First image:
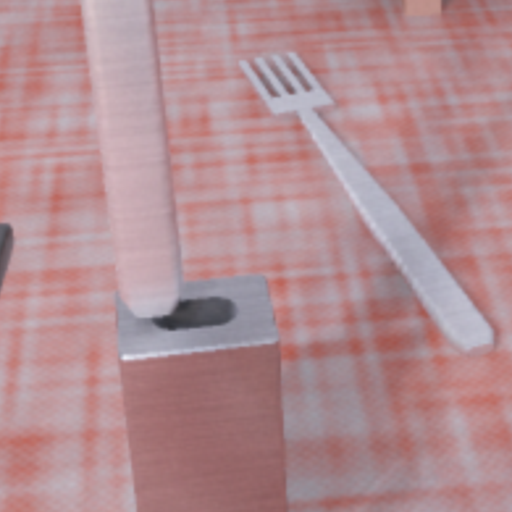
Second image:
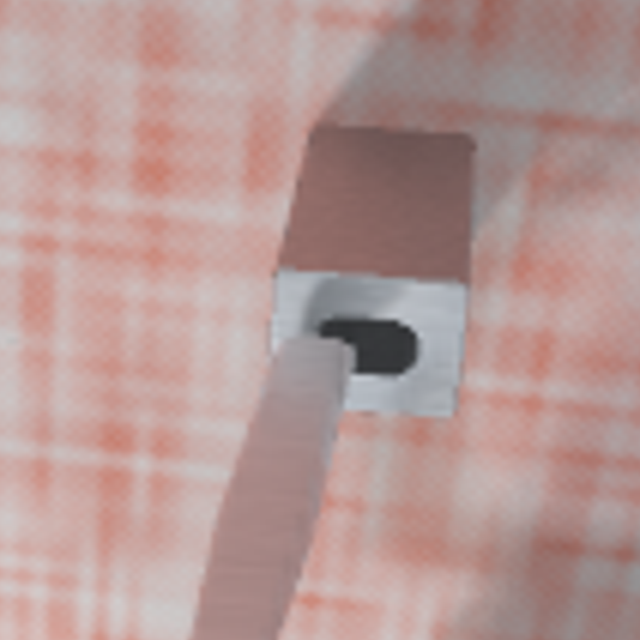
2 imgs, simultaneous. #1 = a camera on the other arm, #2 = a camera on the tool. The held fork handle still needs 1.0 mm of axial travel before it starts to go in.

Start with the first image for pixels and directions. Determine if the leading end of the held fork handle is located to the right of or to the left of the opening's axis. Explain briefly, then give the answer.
Leading end at (154, 312), opening at (194, 313)
Gap along the axis ≈ 1.0 mm
Pushed straight in, it lands at (155, 317)
Its miss has a component of 39.6 px to the left
Scale that way ≈ 6.11 px/mm
Offset = 39.6 / 6.11 = 6.5 mm
=> Left

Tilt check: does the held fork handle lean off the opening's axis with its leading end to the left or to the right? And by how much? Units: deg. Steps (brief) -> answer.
Leading end at (154, 312)
30 mm back along its center line: (134, 144)
If it were straight, that would be at (138, 153)
The difference has a component of 3.7 px to the left
At about 6.55 px/mm, that's 3.7 / 6.55 = 0.6 mm
Its tail end leans asin(0.6 / 30) = 1° that way, so its leading end points to the right
=> Right, 1°

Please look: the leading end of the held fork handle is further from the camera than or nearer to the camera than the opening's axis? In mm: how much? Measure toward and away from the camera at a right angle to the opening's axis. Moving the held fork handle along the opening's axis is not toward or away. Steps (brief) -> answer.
The first image: leading end at (154, 312), opening at (194, 313)
The second image: leading end at (316, 346), opening at (366, 346)
Let g be the gap along the axis, d the offset away from the first image's camera, and s the offset to the right in the first image
s ≈ -6.5 mm
In the first image it looks 0.7 mm out along the axis: 0.81 g + 0.59 d + 0.01 s = 0.7
In the second image it looks 0.7 mm out along the axis: 0.42 g - 0.91 d - 0.03 s = 0.7
Solving: g = 1.0 mm, d = -0.1 mm
=> Nearer, 0.1 mm

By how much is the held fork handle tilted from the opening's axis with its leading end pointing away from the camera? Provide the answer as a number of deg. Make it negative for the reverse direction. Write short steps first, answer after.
Leading end at (154, 312)
30 mm back along its center line: (134, 144)
If it were straight, that would be at (138, 153)
The difference has a component of 10.8 px further from the camera
At about 3.15 px/mm, that's 10.8 / 3.15 = 3.4 mm
Its tail end leans asin(3.4 / 30) = 7° that way, so its leading end points nearer to the camera
=> -7
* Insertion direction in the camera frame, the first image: [0.02, 0.85, 0.52]
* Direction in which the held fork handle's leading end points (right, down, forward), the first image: [0.05, 0.90, 0.43]
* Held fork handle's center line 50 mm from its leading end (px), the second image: (276, 489)
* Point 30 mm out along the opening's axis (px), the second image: (351, 452)
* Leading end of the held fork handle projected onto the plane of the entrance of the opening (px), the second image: (317, 342)

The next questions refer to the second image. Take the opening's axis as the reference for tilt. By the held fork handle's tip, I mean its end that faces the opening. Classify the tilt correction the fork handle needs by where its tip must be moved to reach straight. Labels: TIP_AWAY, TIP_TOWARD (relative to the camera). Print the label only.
TIP_TOWARD
